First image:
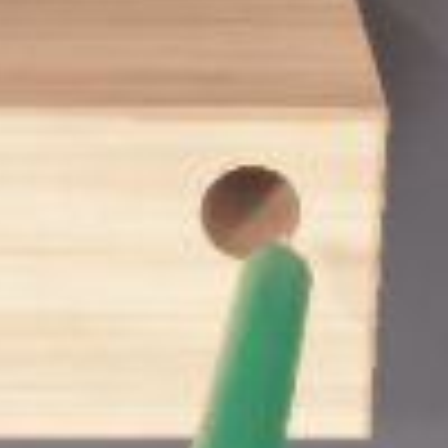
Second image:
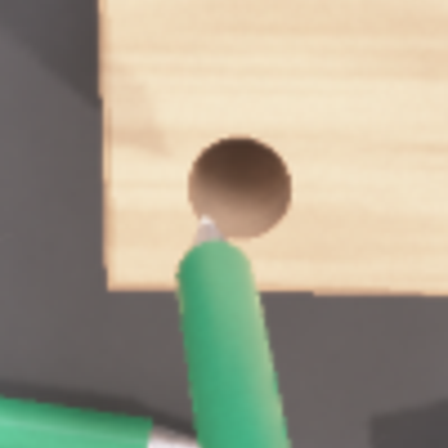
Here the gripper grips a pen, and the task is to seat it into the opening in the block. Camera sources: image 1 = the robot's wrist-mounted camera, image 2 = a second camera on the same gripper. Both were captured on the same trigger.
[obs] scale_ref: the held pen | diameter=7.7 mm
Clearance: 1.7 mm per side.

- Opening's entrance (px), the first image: (250, 213)
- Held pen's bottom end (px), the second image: (205, 220)
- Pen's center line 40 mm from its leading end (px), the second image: (234, 390)
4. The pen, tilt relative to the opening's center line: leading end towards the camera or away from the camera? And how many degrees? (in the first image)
Away, 6°
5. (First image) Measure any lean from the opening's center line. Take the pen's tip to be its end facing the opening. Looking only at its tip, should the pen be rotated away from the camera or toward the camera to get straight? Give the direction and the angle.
Toward the camera, 6°
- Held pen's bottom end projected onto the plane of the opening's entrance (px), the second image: (210, 194)
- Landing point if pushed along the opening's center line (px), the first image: (279, 207)
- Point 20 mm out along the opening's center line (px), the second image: (229, 245)
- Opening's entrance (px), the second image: (239, 188)
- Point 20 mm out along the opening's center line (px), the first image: (260, 285)
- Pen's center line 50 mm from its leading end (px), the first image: (248, 403)
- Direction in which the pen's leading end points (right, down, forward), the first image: [0.10, -0.40, 0.91]
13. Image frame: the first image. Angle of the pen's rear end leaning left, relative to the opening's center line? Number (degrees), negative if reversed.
6
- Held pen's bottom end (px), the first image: (284, 239)
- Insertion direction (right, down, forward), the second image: [0.02, -0.46, 0.89]
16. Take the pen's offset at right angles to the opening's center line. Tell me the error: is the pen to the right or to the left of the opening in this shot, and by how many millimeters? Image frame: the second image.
To the left, 2.9 millimeters
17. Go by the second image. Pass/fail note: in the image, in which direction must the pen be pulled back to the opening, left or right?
Right
